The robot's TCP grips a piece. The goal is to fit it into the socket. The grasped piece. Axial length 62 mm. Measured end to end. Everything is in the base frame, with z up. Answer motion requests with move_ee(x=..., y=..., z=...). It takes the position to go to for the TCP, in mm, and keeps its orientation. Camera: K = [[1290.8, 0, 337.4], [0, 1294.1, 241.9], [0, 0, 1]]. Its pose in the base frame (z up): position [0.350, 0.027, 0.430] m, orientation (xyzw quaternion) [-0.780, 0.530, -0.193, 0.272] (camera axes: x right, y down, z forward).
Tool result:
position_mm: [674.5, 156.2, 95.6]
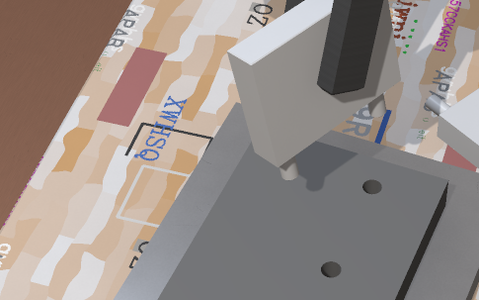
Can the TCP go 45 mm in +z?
move_ee(x=674.5, y=156.2, z=140.6)

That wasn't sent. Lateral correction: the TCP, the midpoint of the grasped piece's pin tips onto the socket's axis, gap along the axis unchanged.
move_ee(x=662.5, y=143.8, z=95.6)
